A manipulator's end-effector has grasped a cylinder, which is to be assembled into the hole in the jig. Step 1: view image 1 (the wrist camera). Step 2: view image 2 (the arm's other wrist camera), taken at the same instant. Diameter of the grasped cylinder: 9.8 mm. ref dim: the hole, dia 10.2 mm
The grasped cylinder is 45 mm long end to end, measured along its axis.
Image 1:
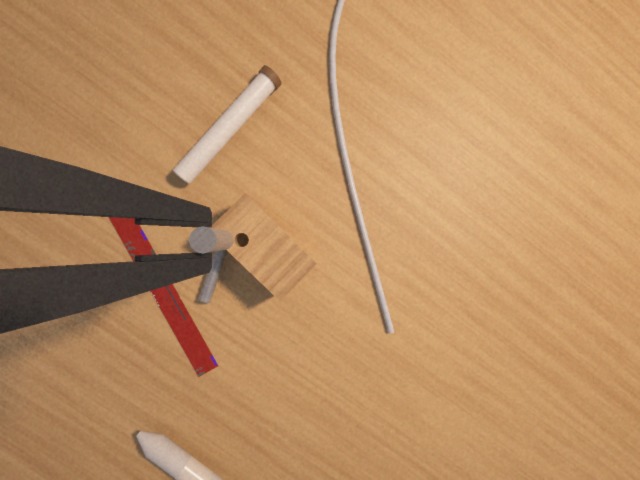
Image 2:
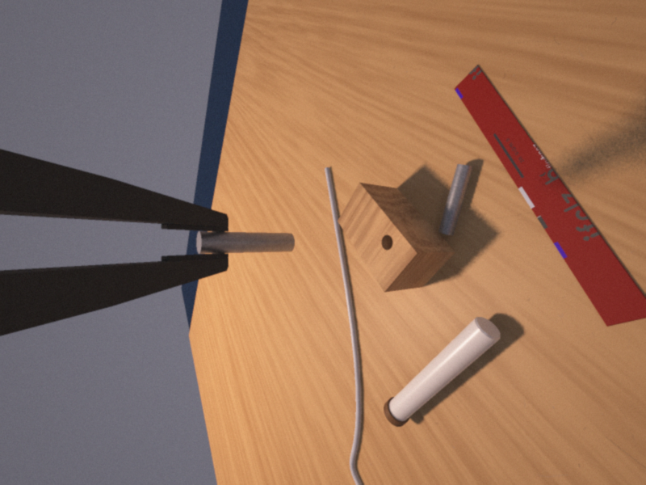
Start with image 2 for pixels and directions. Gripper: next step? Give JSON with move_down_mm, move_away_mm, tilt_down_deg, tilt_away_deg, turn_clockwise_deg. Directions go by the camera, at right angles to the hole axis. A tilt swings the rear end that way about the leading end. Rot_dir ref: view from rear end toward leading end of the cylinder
{"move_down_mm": 0.0, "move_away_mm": 0.1, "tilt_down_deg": 0, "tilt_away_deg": 0, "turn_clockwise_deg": 0}
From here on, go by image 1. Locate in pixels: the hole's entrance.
[241, 240]
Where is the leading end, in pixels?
[223, 240]
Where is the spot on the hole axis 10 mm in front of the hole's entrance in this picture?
[239, 240]
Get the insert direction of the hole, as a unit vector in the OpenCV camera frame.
[-0.11, 0.00, 0.99]
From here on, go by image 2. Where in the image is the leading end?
[290, 242]
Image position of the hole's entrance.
[387, 242]
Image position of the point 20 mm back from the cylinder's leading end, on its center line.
[253, 242]
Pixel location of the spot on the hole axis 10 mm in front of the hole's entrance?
[376, 242]
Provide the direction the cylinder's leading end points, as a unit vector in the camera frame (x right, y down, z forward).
[0.83, 0.00, 0.56]
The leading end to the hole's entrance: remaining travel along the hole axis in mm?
72.3 mm
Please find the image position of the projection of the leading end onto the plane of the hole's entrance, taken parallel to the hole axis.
[387, 242]
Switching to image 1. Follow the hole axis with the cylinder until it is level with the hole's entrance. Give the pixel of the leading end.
[241, 240]
